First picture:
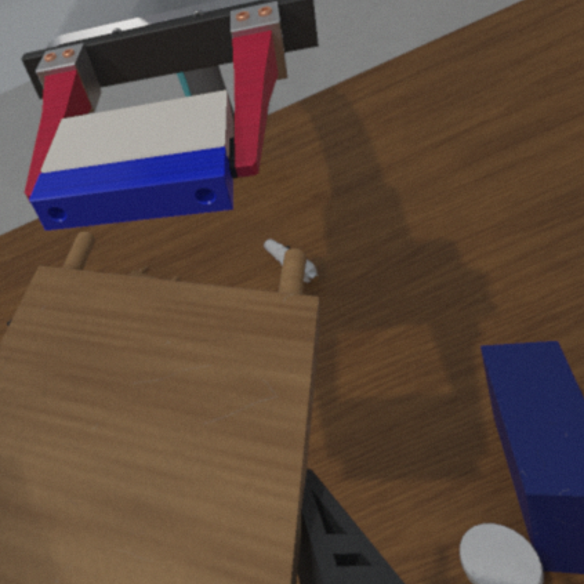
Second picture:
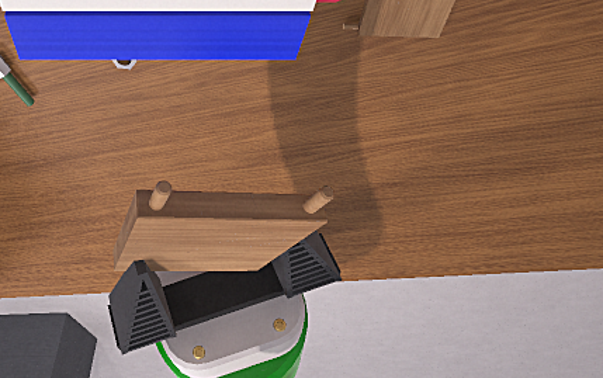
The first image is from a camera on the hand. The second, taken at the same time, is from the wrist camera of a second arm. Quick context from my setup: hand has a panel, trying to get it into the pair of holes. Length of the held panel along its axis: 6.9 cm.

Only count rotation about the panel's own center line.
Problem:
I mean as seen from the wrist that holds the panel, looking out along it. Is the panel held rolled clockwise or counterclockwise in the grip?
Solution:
Counterclockwise
